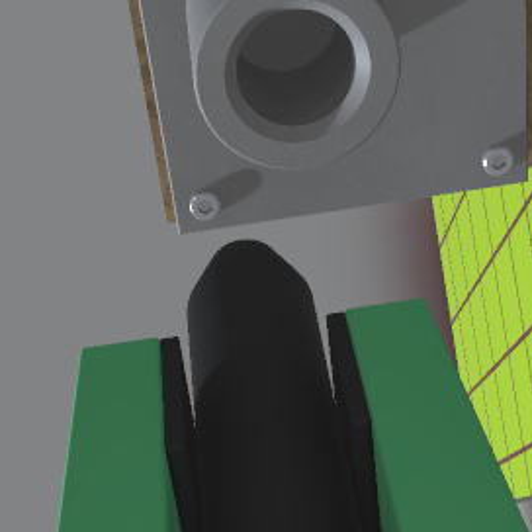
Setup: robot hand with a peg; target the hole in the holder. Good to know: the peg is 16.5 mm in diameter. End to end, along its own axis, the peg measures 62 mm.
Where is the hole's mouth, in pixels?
(297, 73)
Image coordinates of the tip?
(244, 271)
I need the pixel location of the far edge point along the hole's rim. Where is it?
(307, 129)
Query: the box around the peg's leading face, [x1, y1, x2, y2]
[207, 239, 282, 303]
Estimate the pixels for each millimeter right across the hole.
7.0
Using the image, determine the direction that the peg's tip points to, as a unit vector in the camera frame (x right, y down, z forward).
[-0.05, -0.62, 0.78]
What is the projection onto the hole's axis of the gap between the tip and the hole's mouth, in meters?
0.0289 m
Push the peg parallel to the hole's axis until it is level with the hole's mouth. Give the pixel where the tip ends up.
(231, 179)
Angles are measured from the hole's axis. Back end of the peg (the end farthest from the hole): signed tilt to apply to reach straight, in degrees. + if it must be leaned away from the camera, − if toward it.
-2.3°
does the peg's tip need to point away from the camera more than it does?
yes
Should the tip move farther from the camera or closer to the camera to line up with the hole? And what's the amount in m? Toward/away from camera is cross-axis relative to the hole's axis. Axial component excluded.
Closer, 0.0140 m
